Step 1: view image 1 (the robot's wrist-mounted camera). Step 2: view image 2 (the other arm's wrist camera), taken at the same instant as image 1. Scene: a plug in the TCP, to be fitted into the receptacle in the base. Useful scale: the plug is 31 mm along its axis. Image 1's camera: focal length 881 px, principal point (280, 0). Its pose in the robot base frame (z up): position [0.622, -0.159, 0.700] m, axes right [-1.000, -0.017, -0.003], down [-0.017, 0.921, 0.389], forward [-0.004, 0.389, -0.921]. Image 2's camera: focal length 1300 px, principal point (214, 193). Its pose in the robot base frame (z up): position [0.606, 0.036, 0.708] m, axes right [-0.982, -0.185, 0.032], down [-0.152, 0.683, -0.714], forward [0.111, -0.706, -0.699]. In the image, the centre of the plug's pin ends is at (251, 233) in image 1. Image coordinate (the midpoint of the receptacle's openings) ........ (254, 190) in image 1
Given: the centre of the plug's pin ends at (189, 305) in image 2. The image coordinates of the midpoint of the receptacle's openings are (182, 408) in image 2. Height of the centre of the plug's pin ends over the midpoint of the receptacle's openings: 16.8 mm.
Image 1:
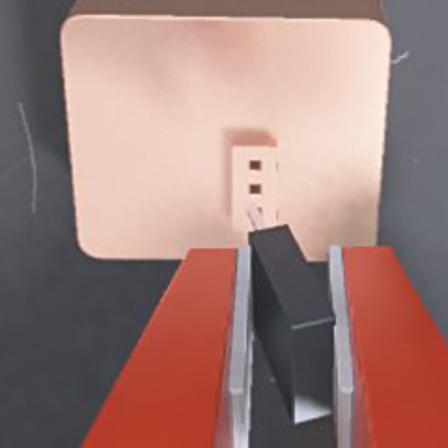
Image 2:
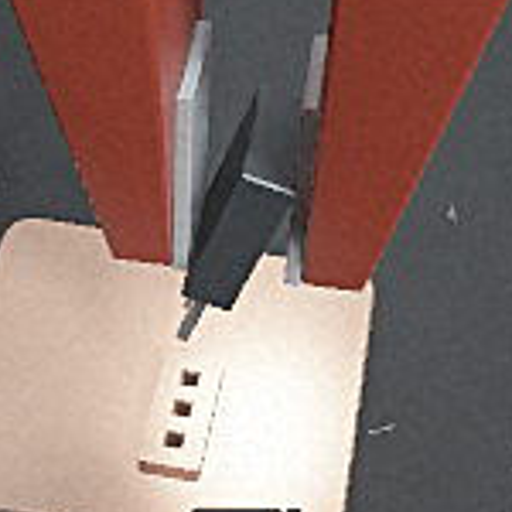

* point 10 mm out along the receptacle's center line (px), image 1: (252, 224)
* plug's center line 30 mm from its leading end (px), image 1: (312, 367)
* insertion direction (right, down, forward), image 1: [0.00, -0.39, 0.92]
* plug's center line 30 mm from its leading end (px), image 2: (275, 141)
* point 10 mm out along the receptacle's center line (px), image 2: (183, 360)
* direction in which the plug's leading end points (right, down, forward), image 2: [-0.33, 0.66, 0.68]
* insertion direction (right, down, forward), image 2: [-0.03, 0.71, 0.70]
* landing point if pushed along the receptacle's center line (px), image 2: (186, 387)
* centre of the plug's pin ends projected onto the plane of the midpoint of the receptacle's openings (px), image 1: (254, 173)

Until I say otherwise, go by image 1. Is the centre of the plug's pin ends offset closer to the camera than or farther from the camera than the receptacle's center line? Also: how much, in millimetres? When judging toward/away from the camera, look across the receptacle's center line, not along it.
closer, 4 mm

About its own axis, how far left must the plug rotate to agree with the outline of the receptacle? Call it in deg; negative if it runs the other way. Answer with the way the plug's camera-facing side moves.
-2

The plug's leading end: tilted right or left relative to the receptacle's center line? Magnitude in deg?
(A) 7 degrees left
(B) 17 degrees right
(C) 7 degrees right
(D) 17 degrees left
D

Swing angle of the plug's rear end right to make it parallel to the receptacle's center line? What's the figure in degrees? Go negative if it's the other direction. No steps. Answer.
-17

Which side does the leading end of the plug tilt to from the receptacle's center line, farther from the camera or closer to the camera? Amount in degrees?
farther, 2 degrees

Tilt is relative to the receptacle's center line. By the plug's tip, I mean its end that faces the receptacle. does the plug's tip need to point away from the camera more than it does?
no

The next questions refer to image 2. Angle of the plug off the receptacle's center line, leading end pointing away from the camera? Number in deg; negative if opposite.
1
